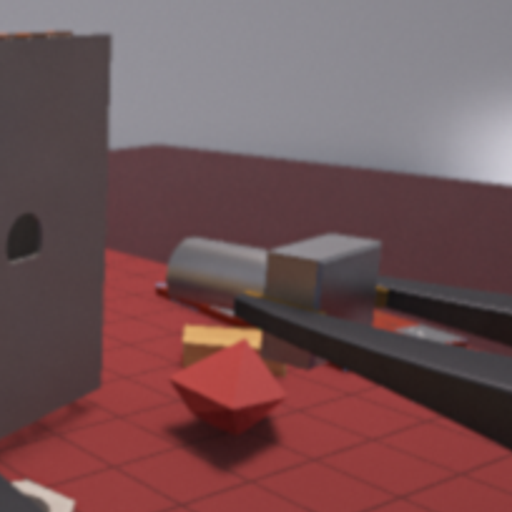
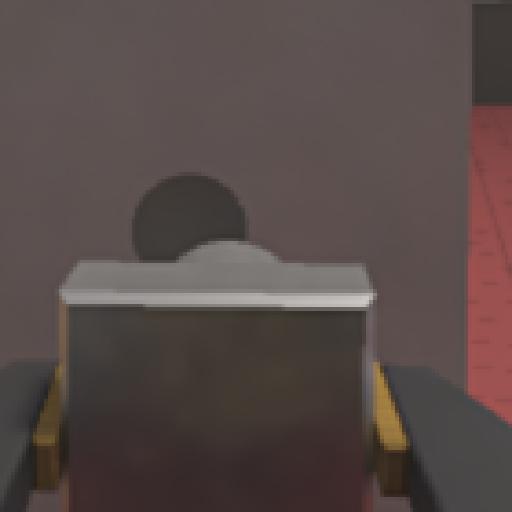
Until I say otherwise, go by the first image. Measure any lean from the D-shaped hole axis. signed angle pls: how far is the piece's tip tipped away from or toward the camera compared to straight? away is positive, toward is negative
+9°
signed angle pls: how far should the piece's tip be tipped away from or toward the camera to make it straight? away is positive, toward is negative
-9°
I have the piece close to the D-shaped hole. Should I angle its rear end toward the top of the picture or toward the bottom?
Top
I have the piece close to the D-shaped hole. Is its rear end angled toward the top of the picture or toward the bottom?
Bottom
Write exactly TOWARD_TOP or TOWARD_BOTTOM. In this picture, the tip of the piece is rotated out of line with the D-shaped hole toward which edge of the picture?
TOWARD_TOP
